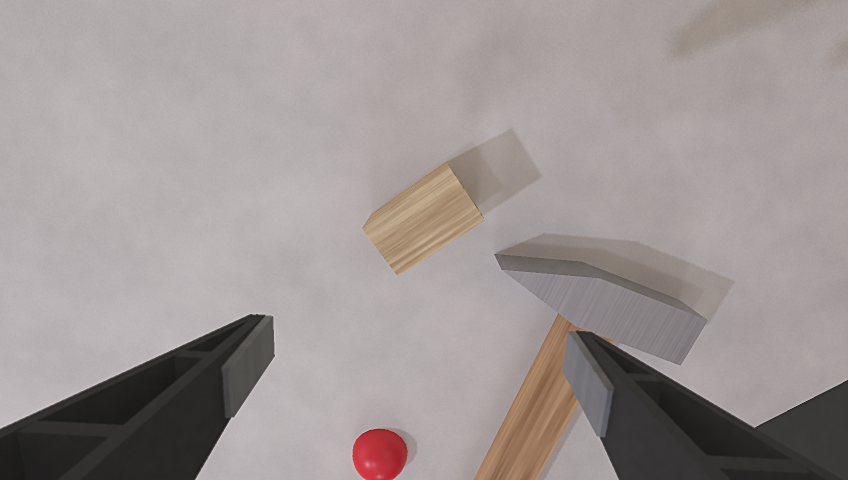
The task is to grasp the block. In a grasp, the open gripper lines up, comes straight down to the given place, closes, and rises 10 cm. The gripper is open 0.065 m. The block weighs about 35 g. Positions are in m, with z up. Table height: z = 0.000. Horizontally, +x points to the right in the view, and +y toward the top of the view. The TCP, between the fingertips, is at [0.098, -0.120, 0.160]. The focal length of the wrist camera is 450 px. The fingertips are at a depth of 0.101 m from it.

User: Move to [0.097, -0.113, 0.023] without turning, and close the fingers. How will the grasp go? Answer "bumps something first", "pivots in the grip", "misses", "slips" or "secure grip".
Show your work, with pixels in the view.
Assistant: Open fingertips: [360, 199] and [487, 206]
Their height above the table: 0.023 m
Way in: clear.
The fingers overlap it by 0.014 m from their tips.
Width at the pads: 0.051 m
Once gripped, the pads press on it about 15° from head-on.
Weight: about 35 g
Center of mass: [423, 216], 0.009 m horizontally from the middle of where it's gripped
The pads can hold that.
Answer: secure grip

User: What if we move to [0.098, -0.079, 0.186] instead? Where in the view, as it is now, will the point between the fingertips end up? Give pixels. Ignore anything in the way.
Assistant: [414, 171]

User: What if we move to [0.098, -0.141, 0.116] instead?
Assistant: [422, 336]
